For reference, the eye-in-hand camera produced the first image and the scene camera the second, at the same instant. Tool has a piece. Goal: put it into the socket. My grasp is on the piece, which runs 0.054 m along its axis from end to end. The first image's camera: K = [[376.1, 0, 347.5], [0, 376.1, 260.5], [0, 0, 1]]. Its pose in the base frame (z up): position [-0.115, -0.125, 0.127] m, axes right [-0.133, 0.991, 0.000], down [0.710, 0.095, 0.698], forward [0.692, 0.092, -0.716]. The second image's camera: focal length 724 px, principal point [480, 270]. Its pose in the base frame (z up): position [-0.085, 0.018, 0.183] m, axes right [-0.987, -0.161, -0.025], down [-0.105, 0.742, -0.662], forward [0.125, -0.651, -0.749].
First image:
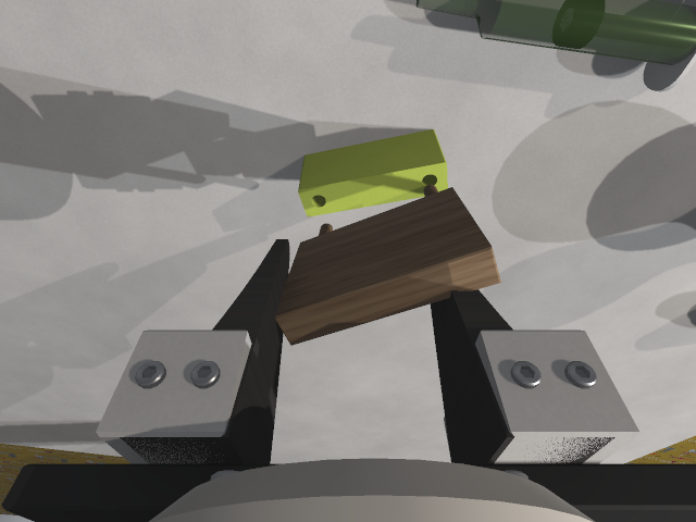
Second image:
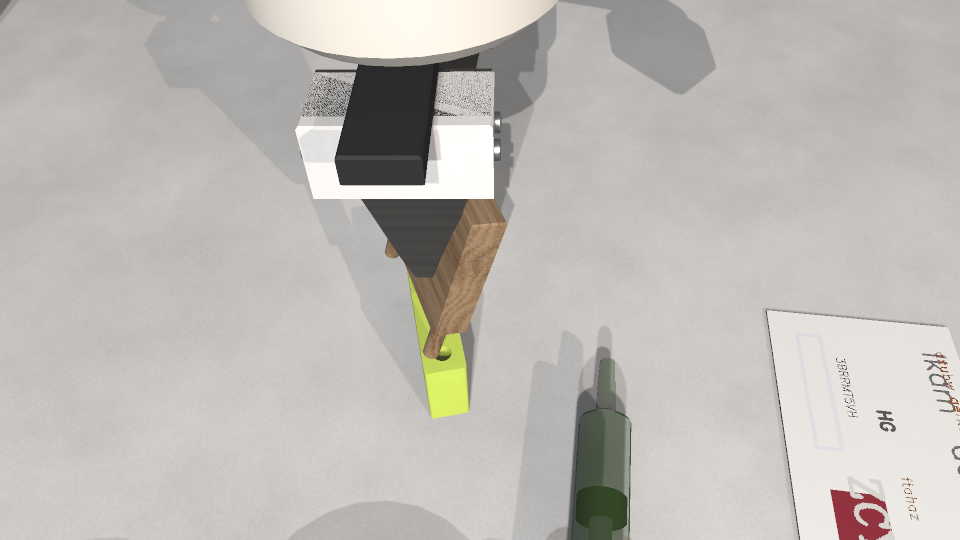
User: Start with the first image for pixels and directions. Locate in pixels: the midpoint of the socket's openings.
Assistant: [372, 191]
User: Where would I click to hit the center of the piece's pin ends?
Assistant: [376, 209]
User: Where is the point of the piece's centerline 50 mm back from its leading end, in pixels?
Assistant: [382, 291]
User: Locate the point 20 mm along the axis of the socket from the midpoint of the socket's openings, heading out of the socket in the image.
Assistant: [376, 230]
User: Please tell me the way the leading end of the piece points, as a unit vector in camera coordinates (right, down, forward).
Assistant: [0.04, -0.48, 0.88]
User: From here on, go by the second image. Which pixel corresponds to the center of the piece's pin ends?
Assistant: [410, 301]
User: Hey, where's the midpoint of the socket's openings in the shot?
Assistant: [432, 301]
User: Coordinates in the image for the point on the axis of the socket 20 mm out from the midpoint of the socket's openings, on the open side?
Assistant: [427, 253]
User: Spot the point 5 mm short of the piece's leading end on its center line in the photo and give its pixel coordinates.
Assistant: [413, 289]
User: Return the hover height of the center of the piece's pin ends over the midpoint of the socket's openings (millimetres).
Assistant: 2 mm
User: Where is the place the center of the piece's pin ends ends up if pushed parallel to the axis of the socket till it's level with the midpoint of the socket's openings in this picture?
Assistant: [410, 305]
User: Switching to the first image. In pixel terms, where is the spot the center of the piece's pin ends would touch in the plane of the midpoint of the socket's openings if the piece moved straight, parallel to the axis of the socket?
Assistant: [376, 206]
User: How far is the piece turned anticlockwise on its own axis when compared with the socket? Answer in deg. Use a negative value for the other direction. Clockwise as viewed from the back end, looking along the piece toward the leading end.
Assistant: 11
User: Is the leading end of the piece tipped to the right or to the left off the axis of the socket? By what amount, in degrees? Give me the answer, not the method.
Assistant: right, 1 degree
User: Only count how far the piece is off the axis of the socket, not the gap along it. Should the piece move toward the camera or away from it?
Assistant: toward
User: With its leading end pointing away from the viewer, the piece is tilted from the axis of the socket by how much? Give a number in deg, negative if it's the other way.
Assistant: 16
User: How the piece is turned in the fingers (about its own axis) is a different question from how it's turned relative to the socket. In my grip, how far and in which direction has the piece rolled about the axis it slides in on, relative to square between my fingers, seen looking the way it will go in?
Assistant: 22° counterclockwise
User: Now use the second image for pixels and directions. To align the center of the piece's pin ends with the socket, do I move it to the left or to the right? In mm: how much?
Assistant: right, 6 mm
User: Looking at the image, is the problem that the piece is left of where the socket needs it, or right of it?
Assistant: It's left of it.
